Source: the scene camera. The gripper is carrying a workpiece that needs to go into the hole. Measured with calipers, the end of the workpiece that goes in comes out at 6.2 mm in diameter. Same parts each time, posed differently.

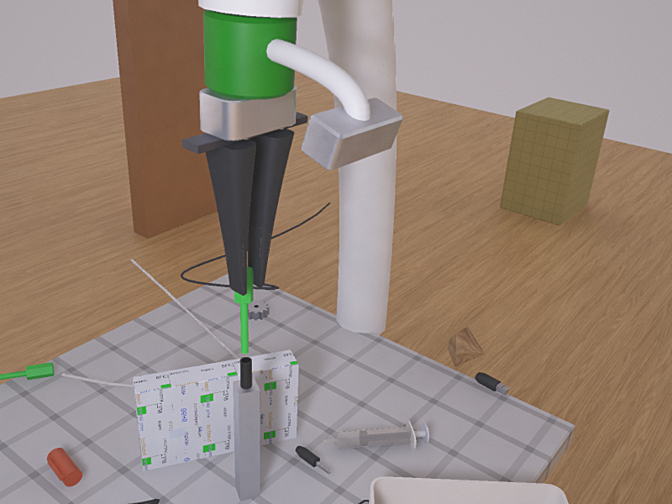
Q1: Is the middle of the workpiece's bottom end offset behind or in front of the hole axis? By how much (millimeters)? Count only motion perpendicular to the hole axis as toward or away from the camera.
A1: Behind, 0.9 mm

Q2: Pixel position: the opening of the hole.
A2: (246, 360)

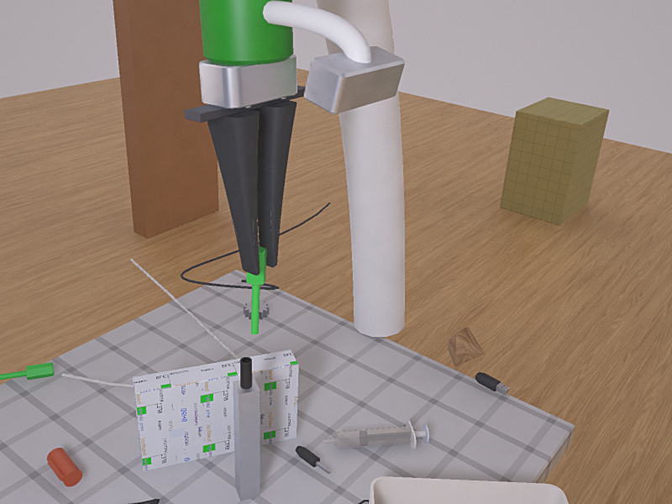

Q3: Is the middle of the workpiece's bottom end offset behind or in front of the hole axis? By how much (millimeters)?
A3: Behind, 0.3 mm

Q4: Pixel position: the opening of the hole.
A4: (246, 360)

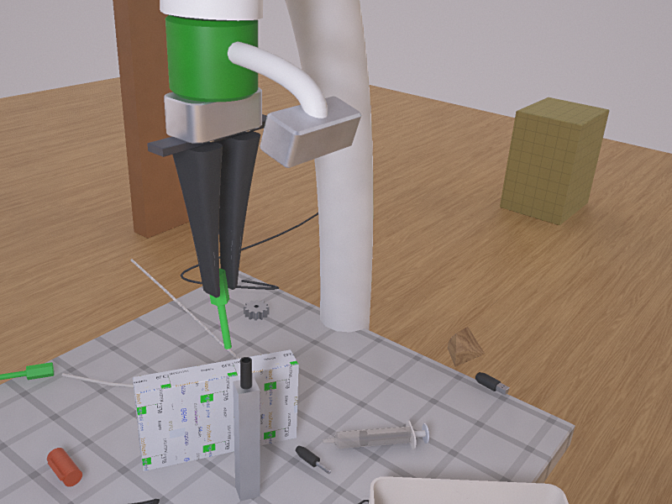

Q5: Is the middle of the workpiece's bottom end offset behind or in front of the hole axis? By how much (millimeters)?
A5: Behind, 16.4 mm

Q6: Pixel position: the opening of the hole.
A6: (246, 360)

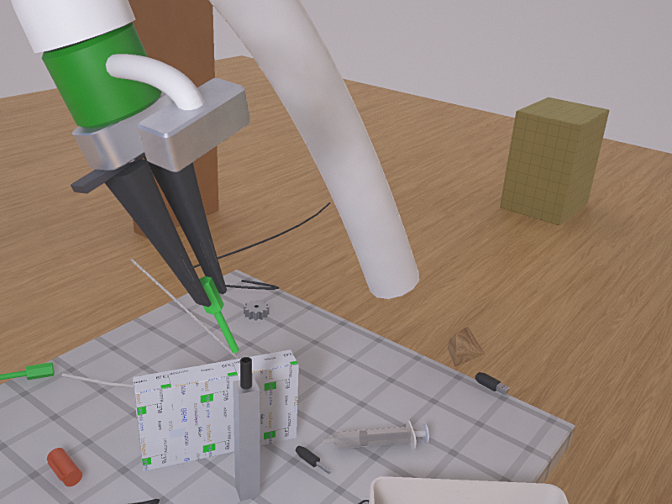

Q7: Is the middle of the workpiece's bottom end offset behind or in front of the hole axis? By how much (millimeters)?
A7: Behind, 6.9 mm

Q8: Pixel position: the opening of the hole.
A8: (246, 360)

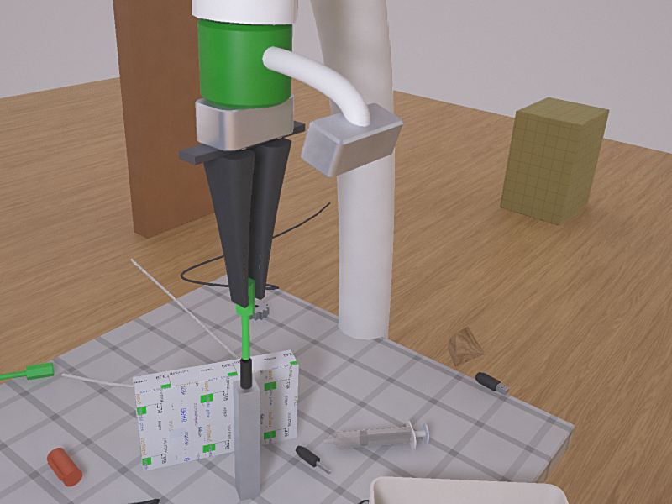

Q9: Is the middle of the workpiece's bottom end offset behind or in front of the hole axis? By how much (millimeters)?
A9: 0.0 mm

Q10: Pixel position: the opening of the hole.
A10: (246, 360)
